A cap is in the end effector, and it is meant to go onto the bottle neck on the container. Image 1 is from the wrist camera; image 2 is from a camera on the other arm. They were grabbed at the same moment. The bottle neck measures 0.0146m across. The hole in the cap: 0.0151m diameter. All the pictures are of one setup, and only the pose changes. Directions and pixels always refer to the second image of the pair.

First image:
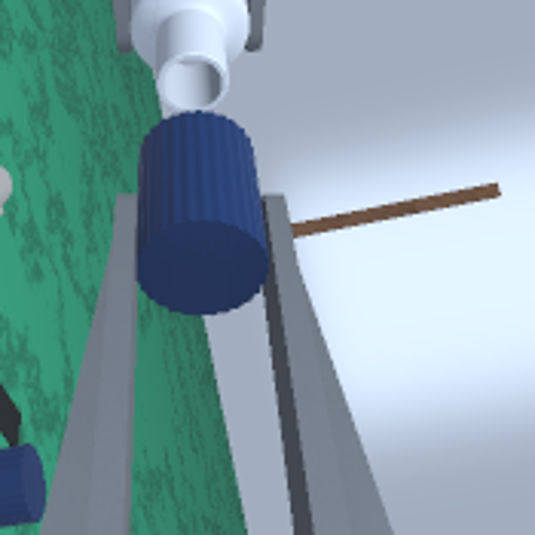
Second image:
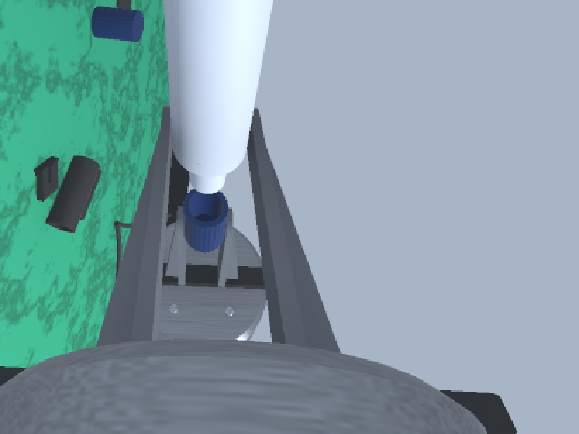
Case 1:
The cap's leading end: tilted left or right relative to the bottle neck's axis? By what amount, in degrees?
0.0°

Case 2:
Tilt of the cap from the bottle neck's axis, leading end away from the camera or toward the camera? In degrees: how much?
0.0°

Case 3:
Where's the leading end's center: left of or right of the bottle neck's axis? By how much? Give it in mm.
0.0 mm

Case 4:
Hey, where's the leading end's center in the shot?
x=205, y=205

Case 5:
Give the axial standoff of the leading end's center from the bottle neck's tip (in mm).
24.3 mm

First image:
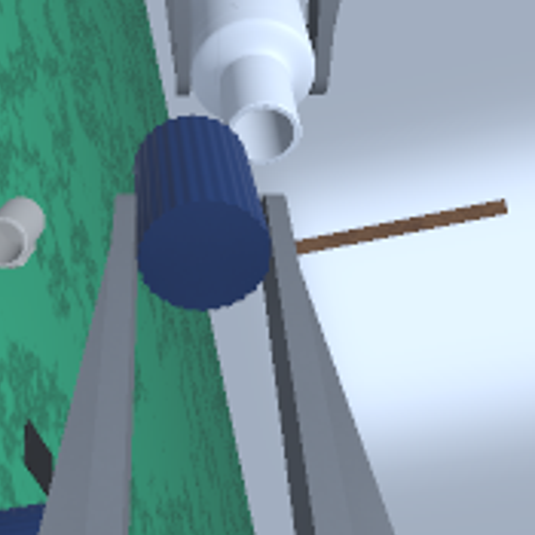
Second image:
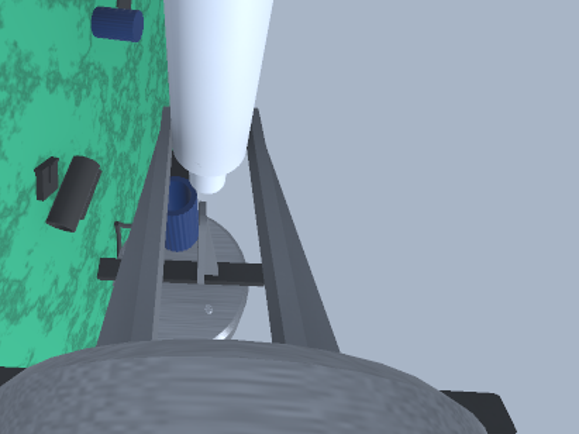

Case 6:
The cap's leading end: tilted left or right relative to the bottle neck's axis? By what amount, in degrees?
left, 2.6°

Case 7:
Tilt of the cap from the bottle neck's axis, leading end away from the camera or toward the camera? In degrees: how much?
away, 7.6°

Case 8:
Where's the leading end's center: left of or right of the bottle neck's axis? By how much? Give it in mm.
left, 14.2 mm

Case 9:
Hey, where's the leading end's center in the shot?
x=173, y=195

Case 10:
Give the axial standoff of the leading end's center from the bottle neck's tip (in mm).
12.0 mm
